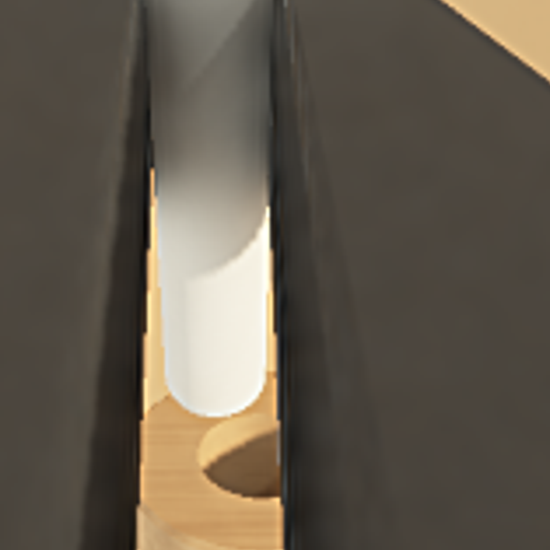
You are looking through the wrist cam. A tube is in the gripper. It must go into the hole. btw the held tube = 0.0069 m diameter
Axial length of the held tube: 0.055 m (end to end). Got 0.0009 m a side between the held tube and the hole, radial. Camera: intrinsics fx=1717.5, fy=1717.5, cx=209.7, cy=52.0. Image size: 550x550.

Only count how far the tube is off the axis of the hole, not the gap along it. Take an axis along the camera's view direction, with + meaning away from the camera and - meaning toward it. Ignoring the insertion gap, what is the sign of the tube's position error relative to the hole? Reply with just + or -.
+
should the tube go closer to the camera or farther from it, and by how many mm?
closer to the camera, 2.8 mm
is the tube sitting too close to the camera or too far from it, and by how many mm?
too far from the camera, 2.8 mm
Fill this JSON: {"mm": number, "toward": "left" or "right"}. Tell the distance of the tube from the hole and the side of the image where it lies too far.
{"mm": 3.2, "toward": "left"}
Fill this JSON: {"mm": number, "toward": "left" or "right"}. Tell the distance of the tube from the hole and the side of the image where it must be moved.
{"mm": 3.2, "toward": "right"}
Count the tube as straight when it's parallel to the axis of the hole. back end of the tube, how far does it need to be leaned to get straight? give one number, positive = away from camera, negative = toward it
+20°
